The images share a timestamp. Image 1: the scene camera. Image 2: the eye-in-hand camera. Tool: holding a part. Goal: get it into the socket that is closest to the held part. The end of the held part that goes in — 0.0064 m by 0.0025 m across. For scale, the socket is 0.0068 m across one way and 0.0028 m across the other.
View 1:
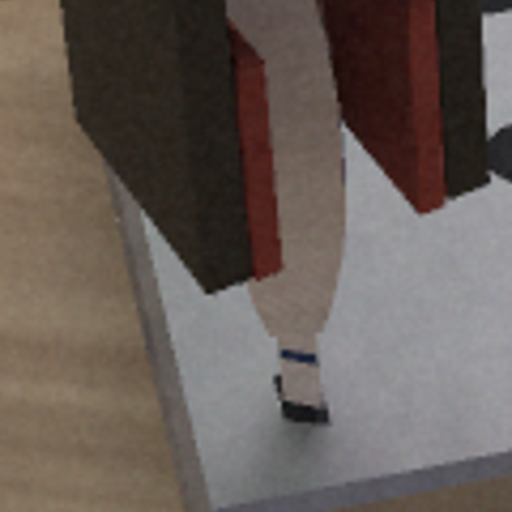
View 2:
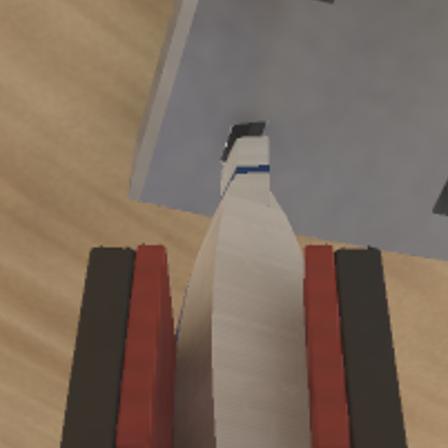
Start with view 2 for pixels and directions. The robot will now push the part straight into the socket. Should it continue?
No. Roll the part 5° counterclockwise, as seen from its tail end. Then push it straight in.
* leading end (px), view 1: (299, 378)
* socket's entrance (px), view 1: (300, 393)
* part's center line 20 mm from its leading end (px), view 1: (280, 156)
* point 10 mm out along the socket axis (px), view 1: (290, 285)
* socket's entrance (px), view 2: (241, 147)
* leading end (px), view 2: (242, 157)
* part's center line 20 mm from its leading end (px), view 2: (240, 326)
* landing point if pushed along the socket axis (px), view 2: (242, 147)
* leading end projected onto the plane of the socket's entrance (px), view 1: (301, 393)
